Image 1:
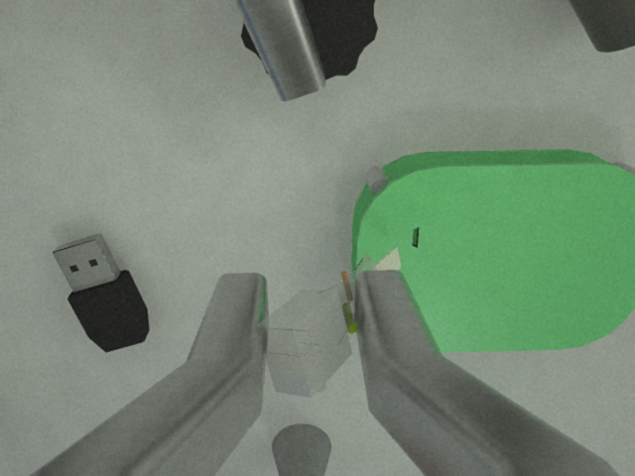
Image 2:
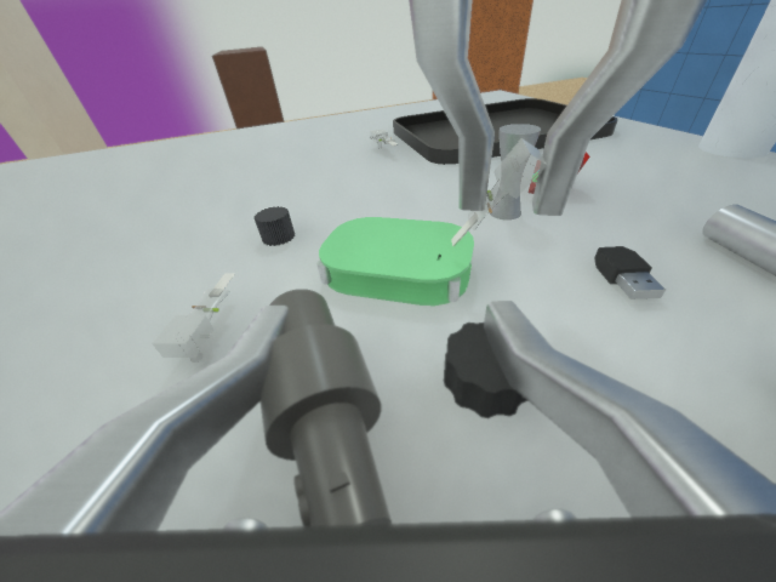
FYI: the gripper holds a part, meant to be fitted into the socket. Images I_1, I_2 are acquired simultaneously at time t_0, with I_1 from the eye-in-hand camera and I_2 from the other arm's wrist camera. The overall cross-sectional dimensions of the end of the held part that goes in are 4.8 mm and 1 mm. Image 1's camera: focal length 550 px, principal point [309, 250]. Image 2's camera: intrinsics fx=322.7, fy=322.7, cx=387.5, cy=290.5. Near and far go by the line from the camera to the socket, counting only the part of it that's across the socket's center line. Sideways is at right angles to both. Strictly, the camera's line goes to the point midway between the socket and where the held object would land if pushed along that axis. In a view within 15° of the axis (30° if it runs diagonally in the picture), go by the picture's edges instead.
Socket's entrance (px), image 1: [415, 237]
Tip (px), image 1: [397, 256]
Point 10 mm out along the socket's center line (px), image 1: [424, 255]
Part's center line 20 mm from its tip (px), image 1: [355, 295]
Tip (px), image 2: [452, 243]
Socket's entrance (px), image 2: [439, 257]
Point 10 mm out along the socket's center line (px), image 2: [440, 237]
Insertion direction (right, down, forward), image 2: [0.07, 0.77, 0.64]
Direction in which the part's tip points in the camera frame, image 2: [-0.47, 0.59, 0.66]
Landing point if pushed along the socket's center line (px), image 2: [452, 256]
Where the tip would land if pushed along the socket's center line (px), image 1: [392, 245]
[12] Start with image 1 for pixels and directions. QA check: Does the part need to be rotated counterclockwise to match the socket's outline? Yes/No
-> No
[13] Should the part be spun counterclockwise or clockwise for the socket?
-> Clockwise
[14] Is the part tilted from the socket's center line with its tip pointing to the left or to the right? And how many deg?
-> 30.4° right
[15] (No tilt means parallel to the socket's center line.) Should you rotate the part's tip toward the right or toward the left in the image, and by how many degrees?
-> Toward the left, 30.4°
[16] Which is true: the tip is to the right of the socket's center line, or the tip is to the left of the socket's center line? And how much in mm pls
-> 5.5 mm left
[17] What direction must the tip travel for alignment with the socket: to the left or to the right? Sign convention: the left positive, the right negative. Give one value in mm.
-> -5.5
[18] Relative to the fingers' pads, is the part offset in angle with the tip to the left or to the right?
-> Right
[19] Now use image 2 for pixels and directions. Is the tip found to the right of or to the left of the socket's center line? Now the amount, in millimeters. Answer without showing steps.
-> 5.4 mm right
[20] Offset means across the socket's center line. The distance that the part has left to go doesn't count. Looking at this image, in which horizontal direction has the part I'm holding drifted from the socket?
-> To the right.
